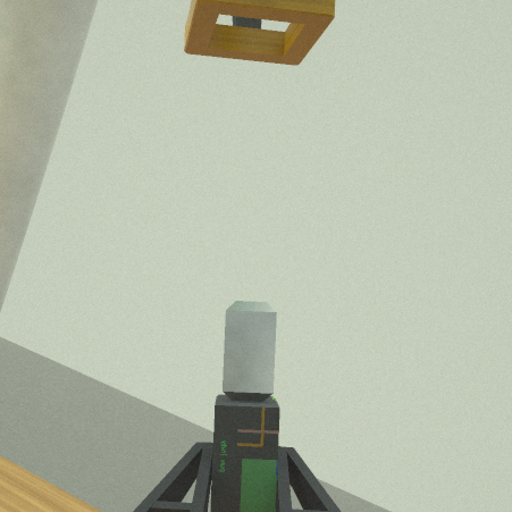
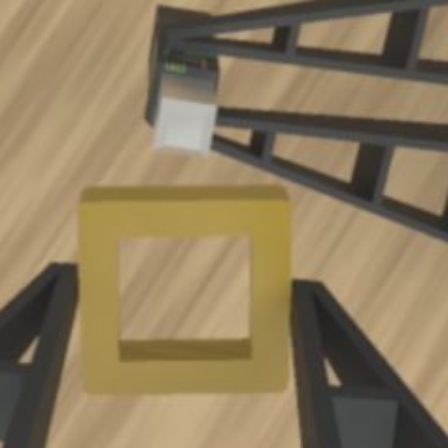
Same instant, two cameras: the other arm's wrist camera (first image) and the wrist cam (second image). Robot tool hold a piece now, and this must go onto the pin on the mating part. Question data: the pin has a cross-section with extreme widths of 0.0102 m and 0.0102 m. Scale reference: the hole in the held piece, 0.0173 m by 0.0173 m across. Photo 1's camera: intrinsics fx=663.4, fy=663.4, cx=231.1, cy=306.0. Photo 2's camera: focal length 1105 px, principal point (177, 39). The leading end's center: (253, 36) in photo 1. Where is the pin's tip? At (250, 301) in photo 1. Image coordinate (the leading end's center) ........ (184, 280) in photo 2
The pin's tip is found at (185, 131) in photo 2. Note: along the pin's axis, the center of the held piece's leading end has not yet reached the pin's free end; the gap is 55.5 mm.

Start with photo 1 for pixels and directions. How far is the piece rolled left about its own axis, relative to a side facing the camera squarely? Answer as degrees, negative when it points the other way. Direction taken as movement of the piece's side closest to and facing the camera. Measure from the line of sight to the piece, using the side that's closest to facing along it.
-10

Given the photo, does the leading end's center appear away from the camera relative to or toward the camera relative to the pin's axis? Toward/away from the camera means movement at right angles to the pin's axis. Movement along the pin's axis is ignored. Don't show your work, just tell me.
Away

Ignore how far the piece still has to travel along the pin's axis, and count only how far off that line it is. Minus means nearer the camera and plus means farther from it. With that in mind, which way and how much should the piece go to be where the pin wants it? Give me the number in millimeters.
-0.9 mm

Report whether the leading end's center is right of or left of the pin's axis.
Left

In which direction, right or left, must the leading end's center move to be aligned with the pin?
Right

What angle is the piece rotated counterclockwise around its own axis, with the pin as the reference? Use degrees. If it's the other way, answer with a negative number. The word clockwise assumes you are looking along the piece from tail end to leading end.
10

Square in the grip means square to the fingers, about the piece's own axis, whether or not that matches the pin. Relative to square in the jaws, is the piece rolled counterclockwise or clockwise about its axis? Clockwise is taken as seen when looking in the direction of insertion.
Counterclockwise

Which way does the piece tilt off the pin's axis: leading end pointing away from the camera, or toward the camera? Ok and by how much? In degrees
0°

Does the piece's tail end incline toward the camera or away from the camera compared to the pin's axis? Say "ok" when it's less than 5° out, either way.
ok

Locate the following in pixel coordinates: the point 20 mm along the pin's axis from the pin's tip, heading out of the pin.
(255, 205)

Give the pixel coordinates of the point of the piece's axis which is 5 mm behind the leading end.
(254, 13)

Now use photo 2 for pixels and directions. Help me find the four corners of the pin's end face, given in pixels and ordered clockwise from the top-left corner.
(171, 112), (205, 118), (199, 150), (165, 145)

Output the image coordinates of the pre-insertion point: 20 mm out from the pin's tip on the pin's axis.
(187, 171)

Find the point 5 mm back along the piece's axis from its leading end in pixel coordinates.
(185, 297)

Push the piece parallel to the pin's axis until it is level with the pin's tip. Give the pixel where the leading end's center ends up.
(178, 139)

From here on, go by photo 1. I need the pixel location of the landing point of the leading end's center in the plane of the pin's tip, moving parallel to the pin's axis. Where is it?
(242, 301)
